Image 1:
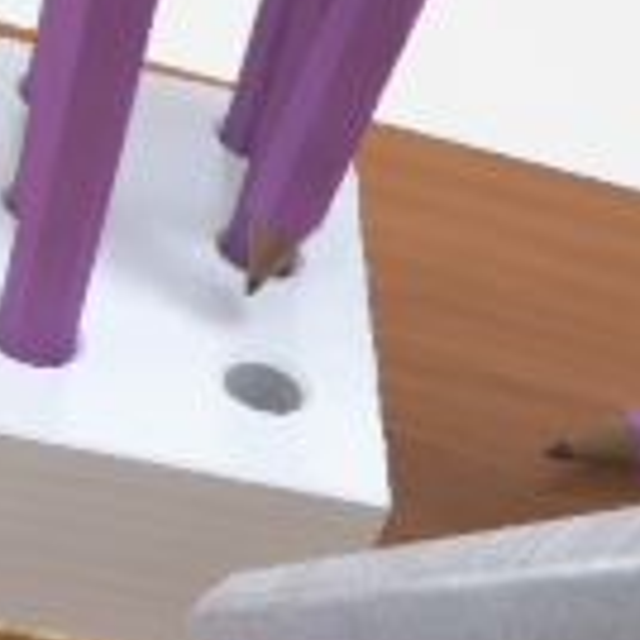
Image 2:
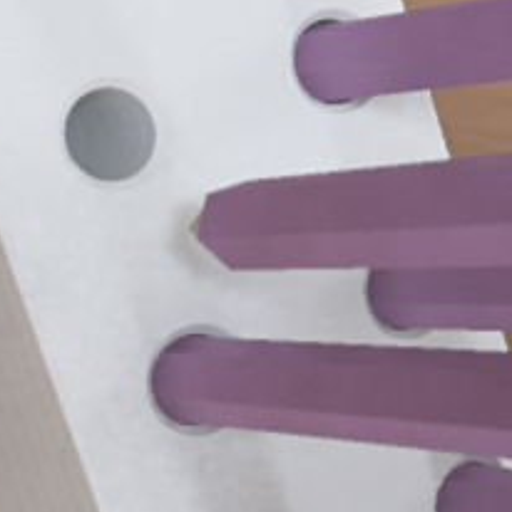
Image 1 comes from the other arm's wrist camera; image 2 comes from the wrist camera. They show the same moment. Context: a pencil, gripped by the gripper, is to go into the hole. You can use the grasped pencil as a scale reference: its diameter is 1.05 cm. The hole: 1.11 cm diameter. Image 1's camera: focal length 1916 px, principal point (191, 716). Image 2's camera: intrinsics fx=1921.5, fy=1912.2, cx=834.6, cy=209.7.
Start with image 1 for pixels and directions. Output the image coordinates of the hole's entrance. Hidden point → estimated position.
(265, 381)
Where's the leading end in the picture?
(248, 293)
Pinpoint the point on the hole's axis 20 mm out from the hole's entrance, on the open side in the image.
(307, 255)
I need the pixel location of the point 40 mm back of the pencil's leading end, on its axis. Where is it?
(363, 34)
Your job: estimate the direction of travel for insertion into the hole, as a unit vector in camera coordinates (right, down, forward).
[-0.24, 0.67, 0.71]
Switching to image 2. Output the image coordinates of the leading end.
(193, 228)
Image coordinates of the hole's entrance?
(115, 133)
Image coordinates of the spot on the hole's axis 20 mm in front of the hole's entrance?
(200, 124)
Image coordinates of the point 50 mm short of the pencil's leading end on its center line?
(396, 215)
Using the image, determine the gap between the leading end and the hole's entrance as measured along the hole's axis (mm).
4 mm
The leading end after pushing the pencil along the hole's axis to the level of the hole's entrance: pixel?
(175, 228)
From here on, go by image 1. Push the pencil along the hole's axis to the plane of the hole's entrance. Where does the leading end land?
(240, 320)
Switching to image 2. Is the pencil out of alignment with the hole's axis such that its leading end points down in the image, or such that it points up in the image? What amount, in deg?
down, 1 deg
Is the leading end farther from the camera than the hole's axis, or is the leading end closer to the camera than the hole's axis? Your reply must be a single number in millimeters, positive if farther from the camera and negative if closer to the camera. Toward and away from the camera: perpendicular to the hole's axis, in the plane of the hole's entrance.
6
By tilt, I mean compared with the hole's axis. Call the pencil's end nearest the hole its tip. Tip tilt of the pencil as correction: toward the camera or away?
As correction, the tip should be tilted 5° toward the camera.
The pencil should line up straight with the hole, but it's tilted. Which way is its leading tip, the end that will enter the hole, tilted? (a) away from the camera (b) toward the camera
a
